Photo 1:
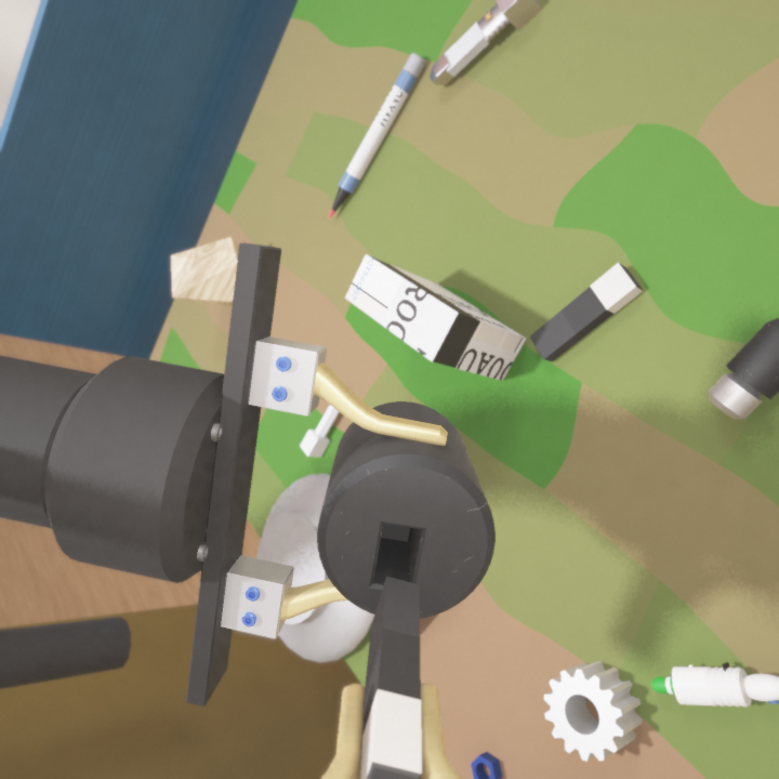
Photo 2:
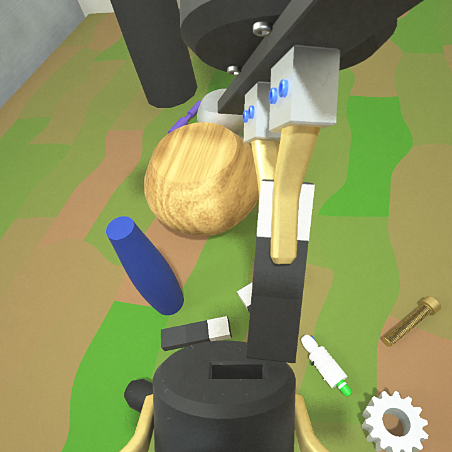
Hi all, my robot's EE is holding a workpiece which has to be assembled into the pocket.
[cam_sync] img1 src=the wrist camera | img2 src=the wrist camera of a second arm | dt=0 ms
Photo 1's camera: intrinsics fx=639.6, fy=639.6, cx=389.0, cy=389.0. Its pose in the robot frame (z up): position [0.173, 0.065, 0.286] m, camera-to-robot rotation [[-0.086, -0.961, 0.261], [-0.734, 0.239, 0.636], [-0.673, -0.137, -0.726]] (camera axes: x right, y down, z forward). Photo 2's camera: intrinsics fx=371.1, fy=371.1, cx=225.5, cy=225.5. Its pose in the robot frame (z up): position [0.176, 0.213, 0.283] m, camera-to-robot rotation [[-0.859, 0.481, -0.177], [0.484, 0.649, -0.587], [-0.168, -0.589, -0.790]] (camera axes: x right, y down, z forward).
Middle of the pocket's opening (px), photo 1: (397, 558)
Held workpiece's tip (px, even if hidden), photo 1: (395, 605)
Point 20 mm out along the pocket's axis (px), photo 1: (398, 601)
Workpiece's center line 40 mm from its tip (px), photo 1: (388, 733)
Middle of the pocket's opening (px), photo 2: (237, 369)
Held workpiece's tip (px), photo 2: (270, 354)
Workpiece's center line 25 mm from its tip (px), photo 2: (277, 278)
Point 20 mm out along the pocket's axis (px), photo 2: (238, 308)
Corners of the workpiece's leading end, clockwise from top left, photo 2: (248, 347), (291, 352), (293, 363), (247, 358)
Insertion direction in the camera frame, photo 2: [0.00, 0.99, 0.12]
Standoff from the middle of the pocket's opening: 4.3 mm
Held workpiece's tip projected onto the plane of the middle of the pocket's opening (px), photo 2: (270, 367)
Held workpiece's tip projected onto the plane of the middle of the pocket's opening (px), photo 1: (394, 596)
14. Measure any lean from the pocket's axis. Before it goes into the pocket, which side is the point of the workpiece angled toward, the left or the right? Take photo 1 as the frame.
It's angled toward the right.
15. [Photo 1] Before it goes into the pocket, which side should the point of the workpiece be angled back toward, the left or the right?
It should be angled back toward the left.
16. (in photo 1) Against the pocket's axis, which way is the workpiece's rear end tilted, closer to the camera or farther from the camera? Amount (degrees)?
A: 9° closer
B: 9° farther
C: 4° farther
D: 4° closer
C
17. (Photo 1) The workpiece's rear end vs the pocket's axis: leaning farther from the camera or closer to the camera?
Farther
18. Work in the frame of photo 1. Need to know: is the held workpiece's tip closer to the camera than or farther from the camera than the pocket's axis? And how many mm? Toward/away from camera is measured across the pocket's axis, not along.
Farther, 10.3 mm
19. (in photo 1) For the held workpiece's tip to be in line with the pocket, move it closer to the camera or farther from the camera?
Closer
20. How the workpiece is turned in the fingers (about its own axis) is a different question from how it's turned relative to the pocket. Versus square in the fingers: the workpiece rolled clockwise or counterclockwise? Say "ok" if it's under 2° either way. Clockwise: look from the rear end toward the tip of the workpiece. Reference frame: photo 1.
Clockwise
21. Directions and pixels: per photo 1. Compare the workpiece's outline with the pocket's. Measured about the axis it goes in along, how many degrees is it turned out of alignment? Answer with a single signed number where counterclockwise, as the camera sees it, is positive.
-5 degrees
